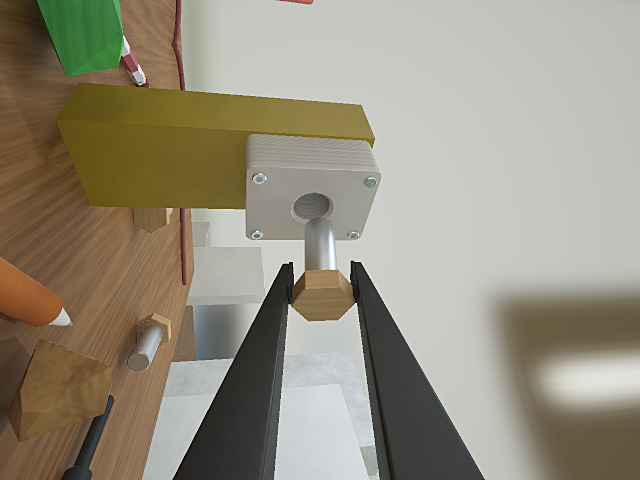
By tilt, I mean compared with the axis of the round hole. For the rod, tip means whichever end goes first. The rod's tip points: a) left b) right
b
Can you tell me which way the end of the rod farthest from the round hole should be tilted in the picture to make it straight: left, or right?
Right
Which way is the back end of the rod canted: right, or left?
It's canted left.
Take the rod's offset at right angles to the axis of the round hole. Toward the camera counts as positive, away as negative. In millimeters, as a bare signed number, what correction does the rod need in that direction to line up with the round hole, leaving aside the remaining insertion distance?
7.3
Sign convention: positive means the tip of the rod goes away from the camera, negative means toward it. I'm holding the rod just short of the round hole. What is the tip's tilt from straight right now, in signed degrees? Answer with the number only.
6
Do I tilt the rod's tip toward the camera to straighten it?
Yes.
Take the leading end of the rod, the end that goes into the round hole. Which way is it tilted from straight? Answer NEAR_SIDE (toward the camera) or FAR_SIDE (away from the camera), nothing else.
FAR_SIDE
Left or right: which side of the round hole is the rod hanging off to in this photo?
right
